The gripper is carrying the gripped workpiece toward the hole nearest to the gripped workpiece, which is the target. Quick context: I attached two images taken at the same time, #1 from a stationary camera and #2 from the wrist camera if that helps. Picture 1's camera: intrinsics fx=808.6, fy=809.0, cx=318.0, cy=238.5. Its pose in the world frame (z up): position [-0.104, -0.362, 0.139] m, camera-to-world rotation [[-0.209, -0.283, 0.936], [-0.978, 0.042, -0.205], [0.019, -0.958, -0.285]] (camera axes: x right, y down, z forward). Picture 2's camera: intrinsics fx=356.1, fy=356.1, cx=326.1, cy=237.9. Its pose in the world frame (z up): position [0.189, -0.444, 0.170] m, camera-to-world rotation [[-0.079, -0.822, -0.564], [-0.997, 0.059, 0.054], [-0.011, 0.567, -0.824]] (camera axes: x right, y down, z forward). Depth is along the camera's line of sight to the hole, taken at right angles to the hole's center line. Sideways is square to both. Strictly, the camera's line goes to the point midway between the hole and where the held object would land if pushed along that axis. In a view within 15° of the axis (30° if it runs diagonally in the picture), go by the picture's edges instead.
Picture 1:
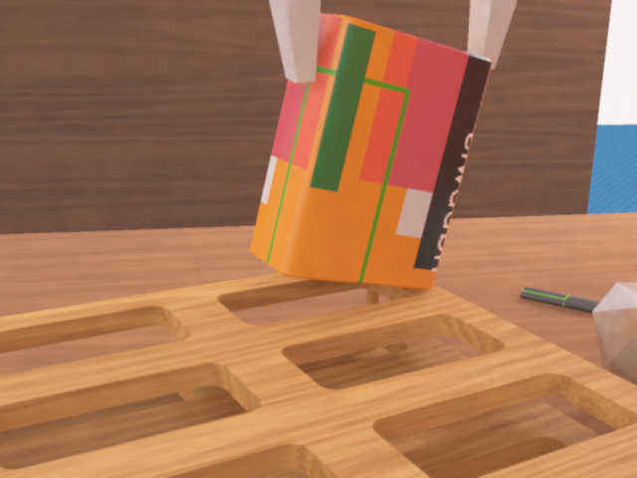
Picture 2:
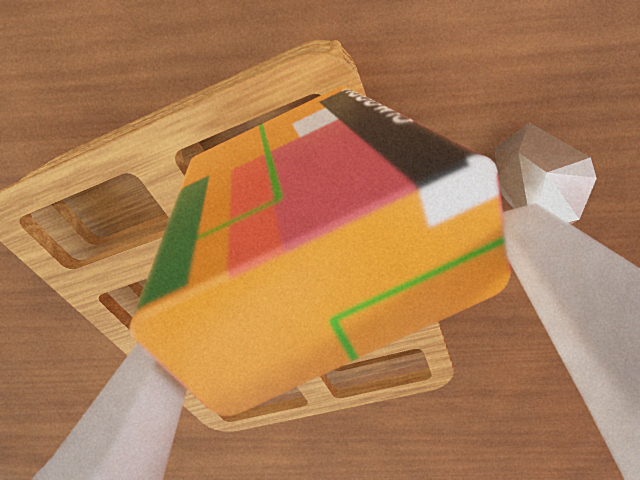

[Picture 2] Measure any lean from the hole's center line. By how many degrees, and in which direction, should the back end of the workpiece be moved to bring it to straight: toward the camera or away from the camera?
9°, away from the camera

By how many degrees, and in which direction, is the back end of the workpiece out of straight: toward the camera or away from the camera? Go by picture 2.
9°, toward the camera

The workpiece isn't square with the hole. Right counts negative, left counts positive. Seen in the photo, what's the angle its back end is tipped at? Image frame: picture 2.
-10°

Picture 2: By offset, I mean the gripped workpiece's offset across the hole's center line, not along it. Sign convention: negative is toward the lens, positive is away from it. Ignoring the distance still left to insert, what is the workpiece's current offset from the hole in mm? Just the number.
-6.8

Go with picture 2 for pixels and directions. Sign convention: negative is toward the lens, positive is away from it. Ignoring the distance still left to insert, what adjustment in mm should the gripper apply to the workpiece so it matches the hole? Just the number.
6.8

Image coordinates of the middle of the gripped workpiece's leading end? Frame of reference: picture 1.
(342, 271)

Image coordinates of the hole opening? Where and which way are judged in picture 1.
(314, 295)

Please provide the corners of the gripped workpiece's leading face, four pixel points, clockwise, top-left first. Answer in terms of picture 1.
(248, 251), (388, 266), (433, 290), (285, 277)

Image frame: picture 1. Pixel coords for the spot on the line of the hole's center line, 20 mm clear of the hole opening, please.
(315, 237)

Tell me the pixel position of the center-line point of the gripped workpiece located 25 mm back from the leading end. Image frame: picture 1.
(360, 198)

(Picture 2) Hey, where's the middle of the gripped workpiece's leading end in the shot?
(285, 159)

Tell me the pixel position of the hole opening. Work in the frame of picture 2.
(262, 161)

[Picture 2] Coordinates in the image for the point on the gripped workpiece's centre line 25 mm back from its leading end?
(295, 186)

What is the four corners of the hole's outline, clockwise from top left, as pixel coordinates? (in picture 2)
(169, 154), (323, 89), (353, 168), (213, 218)

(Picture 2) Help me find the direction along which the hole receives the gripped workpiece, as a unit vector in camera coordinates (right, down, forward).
[0.01, -0.57, 0.82]

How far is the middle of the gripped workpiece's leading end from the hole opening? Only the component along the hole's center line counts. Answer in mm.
7.0 mm

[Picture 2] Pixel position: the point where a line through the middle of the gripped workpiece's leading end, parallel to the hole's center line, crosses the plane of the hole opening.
(287, 152)

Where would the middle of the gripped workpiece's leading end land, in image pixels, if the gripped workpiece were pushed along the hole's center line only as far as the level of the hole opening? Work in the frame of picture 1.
(341, 291)
